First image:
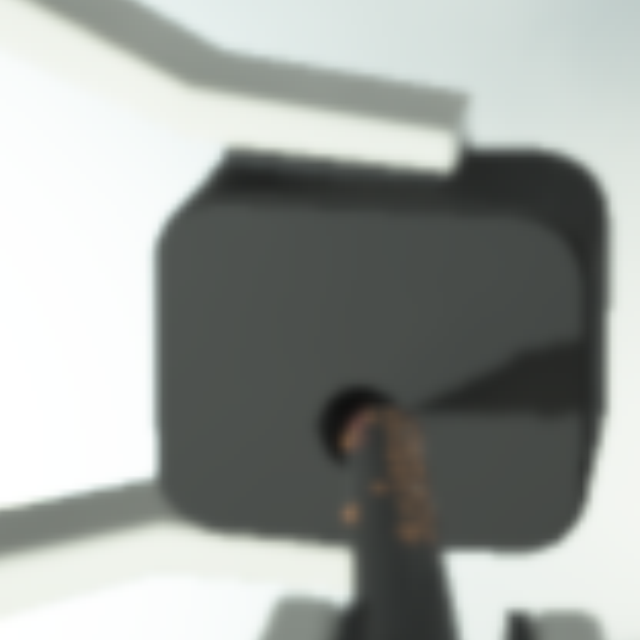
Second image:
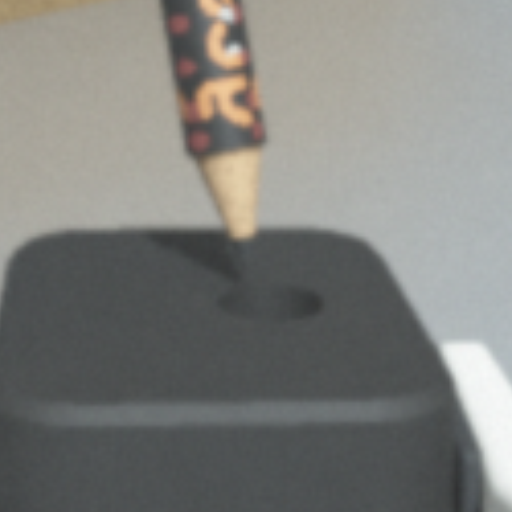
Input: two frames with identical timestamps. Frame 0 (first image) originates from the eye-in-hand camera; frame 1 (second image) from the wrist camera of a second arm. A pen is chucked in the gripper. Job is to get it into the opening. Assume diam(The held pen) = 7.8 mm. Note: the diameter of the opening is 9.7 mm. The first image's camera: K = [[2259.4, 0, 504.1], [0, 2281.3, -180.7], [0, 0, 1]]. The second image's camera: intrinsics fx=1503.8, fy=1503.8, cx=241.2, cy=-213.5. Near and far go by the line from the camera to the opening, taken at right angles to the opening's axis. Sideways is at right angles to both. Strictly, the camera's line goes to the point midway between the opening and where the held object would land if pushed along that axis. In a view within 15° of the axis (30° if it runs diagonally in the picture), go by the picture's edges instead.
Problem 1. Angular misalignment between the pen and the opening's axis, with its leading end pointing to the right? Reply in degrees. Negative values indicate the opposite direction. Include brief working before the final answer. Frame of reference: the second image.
Leading end at (247, 264)
20 mm back along its center line: (209, 48)
If it were straight, that would be at (252, 48)
The difference has a component of 43.7 px to the left
At about 10.66 px/mm, that's 43.7 / 10.66 = 4.1 mm
Its back end leans asin(4.1 / 20) = 12° that way, so its leading end points to the right
Answer: 12
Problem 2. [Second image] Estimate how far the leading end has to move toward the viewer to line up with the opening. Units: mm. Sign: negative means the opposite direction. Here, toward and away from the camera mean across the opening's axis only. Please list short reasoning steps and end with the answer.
The second image: leading end at (247, 264), opening at (271, 302)
The first image: leading end at (383, 422), opening at (362, 429)
Let g be the gap along the axis, d the offset away from the second image's camera, and s the offset to the right in the second image
s ≈ -2.2 mm
In the second image it looks 3.3 mm out along the axis: 0.95 g + 0.32 d = 3.3
In the first image it looks 1.7 mm across the axis (right is positive): 0.94 d + 0.33 s = 1.7
Solving: g = 2.6 mm, d = 2.6 mm
Answer: 2.6
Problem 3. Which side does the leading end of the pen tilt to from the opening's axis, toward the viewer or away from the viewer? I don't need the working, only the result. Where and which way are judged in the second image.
Toward
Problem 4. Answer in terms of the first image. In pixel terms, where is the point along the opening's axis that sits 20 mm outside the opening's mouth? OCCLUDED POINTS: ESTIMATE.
(322, 509)
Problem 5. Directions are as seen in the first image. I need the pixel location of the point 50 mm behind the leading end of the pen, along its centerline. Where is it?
(396, 546)
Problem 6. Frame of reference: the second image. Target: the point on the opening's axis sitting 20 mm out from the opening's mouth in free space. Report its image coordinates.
(275, 81)
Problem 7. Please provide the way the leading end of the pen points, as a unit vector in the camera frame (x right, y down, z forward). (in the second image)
[0.18, 0.97, -0.19]
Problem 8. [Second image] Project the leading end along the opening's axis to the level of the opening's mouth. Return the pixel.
(246, 292)
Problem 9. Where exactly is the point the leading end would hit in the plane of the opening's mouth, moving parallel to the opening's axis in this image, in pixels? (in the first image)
(387, 413)
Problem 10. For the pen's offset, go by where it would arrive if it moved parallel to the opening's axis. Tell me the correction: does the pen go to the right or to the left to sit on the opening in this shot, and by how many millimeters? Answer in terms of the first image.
To the left, 1.7 millimeters
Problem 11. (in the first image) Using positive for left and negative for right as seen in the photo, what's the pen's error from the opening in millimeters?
-1.7 mm
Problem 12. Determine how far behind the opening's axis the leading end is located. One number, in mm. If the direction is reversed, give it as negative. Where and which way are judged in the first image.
-2.9
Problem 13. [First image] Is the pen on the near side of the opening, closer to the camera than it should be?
Yes
